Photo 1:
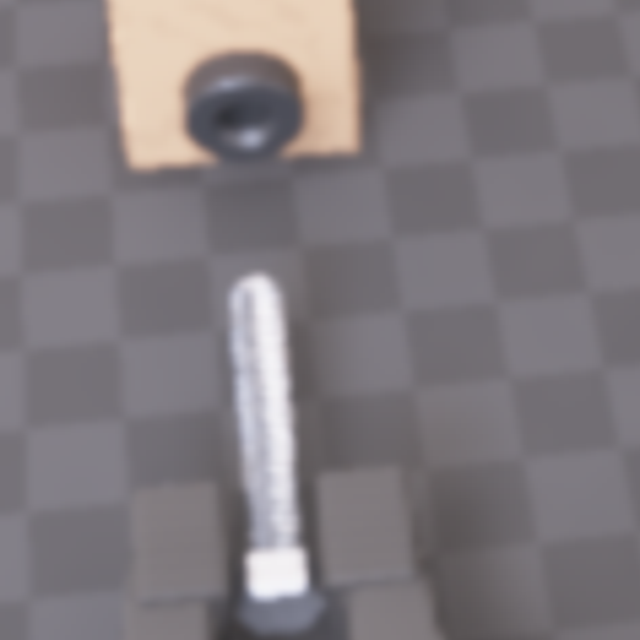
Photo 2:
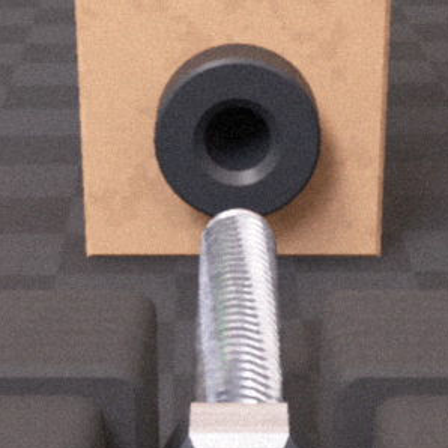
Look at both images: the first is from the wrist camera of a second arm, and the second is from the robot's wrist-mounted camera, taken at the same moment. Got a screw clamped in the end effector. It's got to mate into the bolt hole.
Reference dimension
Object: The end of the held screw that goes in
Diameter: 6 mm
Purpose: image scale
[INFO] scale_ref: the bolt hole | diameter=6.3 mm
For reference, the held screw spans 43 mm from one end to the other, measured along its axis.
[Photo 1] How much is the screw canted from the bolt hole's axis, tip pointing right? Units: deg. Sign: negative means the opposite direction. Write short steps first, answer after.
Tip at (257,293)
30 mm back along its center line: (272,511)
If it were straight, that would be at (272,511)
The difference has a component of 0.2 px right
At about 9.14 px/mm, that's 0.2 / 9.14 = 0.0 mm
Its rear end leans asin(0.0 / 30) = 0° that way
Final answer: 0
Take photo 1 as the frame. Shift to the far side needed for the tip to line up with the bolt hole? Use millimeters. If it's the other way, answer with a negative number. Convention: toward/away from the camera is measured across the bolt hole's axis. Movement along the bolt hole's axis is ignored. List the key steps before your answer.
Photo 1: tip at (257,293), bolt hole at (244,123)
Photo 2: tip at (238,243), bolt hole at (237,142)
Let g be the gap along the axis, d the offset away from photo 1's camera, and s the offset to the right in photo 1
s ≈ 0.1 mm
In photo 1 it looks 20.1 mm out along the axis: 0.76 g + 0.66 d = 20.1
In photo 2 it looks 7.8 mm out along the axis: 0.29 g + 0.96 d = 7.8
Solving: g = 26.3 mm, d = 0.2 mm
Final answer: -0.2
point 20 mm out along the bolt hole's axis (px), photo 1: (253,250)
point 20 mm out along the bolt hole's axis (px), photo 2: (237,215)
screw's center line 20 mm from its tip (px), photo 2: (238,347)
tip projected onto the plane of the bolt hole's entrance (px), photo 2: (238,142)
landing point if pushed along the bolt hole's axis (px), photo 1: (245,123)
